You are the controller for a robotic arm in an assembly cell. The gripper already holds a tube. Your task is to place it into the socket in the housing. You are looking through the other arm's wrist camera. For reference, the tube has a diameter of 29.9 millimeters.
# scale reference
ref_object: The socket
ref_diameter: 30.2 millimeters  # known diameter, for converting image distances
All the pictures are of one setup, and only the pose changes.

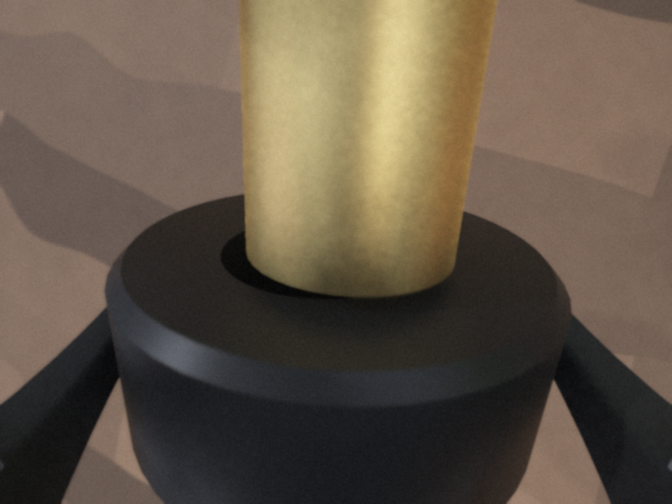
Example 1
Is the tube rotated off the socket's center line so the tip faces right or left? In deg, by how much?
0°
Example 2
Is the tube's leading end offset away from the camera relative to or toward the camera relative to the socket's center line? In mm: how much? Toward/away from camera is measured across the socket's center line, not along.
toward, 3.9 mm
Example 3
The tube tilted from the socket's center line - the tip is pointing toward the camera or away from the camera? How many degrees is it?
toward, 1°
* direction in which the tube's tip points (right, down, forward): [-0.05, 0.92, 0.38]

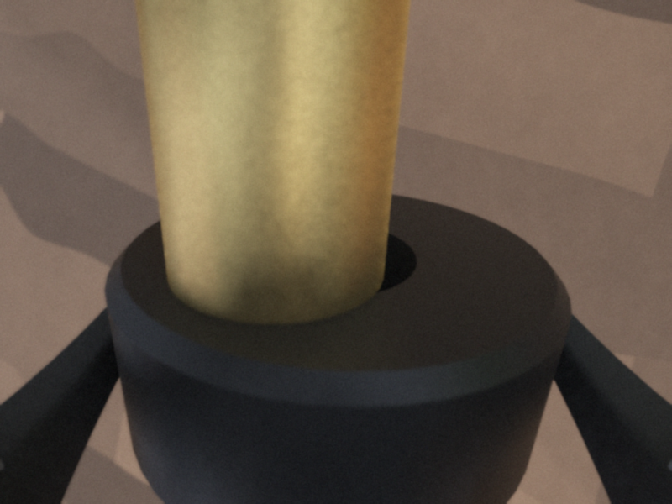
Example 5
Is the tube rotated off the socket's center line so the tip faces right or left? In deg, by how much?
0°
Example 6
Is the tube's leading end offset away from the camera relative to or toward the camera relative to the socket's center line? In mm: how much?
toward, 6.1 mm
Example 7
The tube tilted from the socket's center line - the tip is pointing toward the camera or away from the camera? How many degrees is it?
0°
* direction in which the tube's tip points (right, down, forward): [-0.05, 0.92, 0.40]
